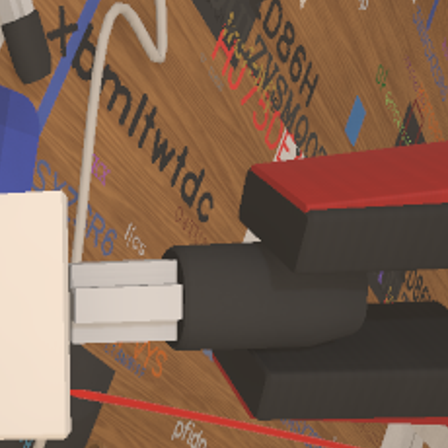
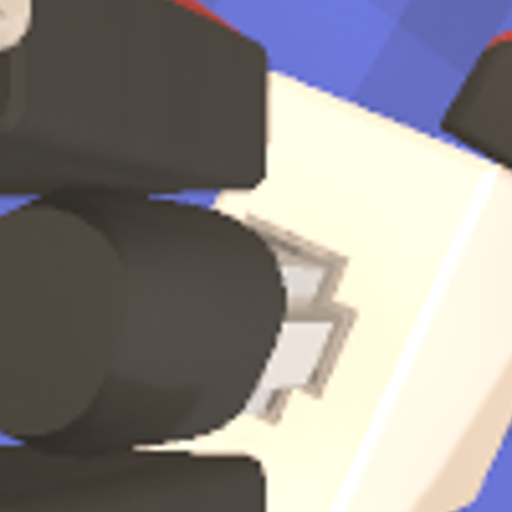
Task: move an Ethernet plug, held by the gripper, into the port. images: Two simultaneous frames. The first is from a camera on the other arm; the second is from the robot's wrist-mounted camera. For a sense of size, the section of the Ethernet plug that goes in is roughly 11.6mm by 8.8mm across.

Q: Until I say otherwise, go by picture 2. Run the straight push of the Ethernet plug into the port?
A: Yes. It's lined up and straight, so slide it straight in.
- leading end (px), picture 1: [67, 302]
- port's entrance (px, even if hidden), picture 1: [55, 304]
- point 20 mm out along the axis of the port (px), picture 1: [193, 299]
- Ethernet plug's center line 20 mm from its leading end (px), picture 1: [205, 297]
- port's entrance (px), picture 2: [261, 319]
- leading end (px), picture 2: [256, 323]
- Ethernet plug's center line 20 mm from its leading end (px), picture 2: [160, 322]
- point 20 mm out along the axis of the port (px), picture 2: [167, 318]
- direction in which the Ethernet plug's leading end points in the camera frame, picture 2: [0.37, -0.02, 0.93]
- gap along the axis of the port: 2 mm
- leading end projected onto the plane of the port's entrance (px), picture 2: [262, 323]
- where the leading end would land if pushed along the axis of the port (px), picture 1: [56, 302]
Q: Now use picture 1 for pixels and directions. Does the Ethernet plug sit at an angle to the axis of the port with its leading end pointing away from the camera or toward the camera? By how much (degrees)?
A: 0.0°
